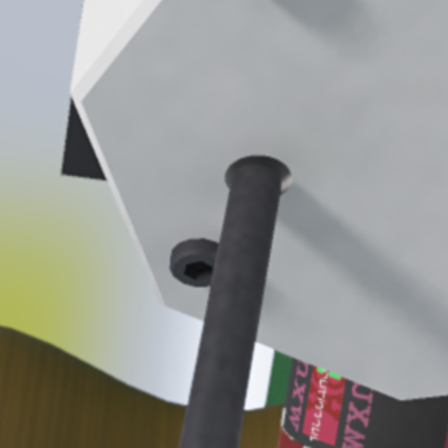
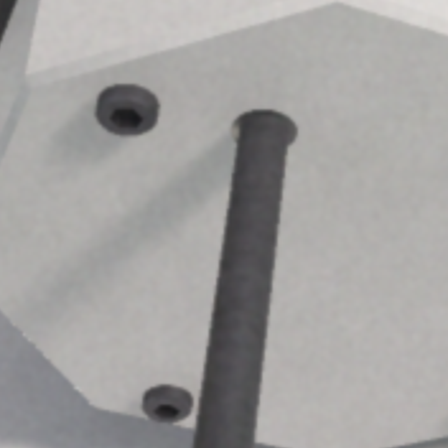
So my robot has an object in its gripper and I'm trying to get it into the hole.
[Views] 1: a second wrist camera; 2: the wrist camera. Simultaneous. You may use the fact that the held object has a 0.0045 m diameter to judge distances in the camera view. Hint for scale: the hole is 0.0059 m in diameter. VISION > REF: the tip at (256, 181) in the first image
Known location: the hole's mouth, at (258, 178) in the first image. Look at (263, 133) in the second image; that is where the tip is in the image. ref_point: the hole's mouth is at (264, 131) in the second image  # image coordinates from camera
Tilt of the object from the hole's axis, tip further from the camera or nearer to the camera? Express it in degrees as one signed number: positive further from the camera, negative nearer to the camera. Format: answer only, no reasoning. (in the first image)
-2

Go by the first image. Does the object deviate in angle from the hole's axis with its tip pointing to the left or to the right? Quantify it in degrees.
right, 7°

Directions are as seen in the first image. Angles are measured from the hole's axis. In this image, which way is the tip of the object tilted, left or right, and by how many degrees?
Right, 7 degrees
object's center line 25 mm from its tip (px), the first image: (212, 425)
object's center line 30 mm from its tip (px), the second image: (227, 415)
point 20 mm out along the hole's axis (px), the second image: (253, 323)
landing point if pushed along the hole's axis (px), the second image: (264, 130)
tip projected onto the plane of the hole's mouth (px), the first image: (257, 178)
